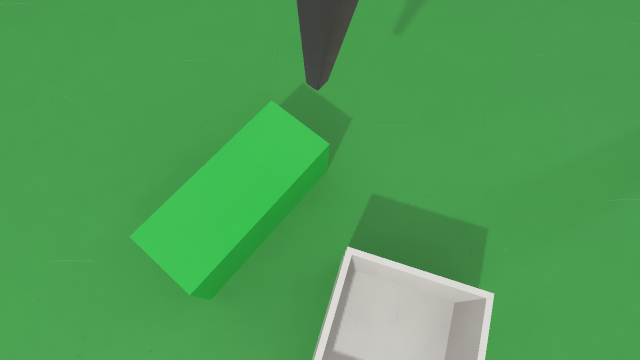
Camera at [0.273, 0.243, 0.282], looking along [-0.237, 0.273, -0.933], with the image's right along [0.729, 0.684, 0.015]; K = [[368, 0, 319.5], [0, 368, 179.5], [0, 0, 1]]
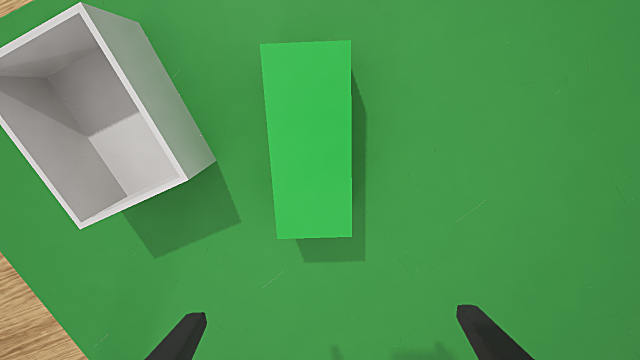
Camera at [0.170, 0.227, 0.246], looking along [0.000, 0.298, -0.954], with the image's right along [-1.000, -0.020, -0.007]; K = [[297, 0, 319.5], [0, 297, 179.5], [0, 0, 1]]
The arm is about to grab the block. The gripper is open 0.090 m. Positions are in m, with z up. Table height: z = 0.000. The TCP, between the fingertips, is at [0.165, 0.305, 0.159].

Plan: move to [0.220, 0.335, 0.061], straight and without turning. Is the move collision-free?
Yes

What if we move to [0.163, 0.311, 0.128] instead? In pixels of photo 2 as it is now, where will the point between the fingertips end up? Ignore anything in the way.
[331, 276]

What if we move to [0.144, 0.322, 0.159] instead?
[384, 353]
